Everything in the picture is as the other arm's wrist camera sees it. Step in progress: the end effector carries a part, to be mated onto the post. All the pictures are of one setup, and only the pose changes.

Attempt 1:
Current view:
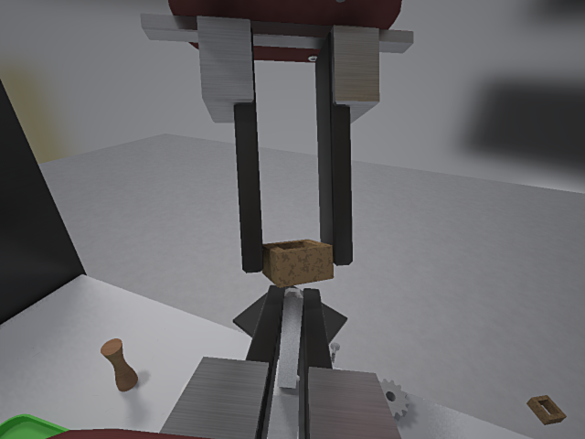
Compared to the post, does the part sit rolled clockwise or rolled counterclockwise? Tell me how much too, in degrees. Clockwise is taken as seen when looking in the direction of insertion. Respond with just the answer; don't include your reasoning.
23° counterclockwise
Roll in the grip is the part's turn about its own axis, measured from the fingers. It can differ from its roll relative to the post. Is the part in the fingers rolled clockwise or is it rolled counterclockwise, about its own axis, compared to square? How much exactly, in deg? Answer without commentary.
12° counterclockwise
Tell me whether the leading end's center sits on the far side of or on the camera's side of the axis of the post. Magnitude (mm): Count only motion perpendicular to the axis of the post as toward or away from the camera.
11 mm to the camera's side
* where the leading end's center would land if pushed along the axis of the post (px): (294, 297)

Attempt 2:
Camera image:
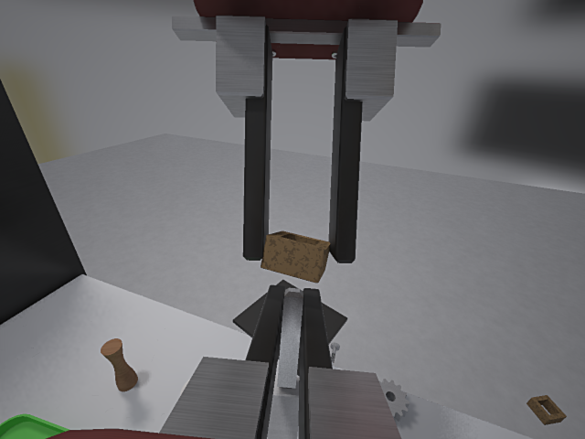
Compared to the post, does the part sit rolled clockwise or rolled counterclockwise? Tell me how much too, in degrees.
12° clockwise
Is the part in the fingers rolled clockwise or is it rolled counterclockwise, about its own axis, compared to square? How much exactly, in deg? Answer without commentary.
14° clockwise
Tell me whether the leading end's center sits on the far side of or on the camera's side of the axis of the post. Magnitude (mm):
9 mm to the camera's side
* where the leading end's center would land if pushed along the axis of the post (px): (292, 296)

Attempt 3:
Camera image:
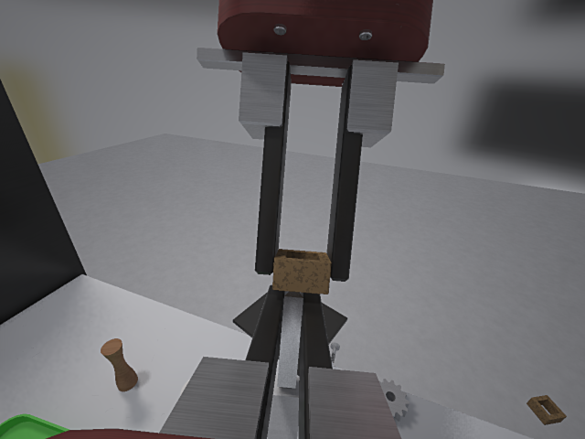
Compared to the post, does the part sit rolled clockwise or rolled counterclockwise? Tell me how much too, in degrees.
0°
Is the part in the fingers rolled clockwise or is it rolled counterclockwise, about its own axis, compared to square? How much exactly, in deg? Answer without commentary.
0°
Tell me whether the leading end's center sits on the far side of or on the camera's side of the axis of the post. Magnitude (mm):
0 mm
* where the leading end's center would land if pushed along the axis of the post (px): (299, 290)

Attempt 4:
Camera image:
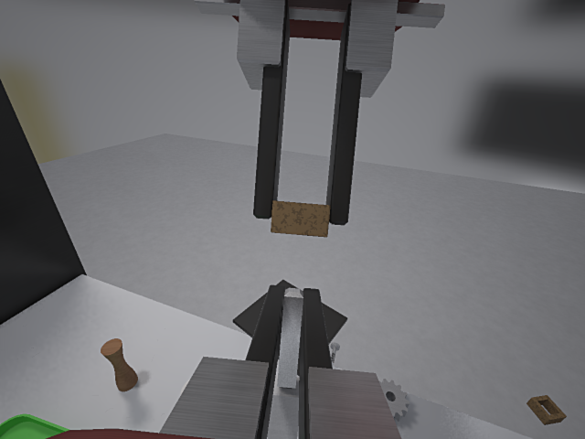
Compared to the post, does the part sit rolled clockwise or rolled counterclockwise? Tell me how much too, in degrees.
0°
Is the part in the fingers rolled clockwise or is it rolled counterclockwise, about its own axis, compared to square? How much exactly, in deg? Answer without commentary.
0°
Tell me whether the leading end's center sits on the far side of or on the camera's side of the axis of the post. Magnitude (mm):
0 mm
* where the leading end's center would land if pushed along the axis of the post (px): (294, 290)
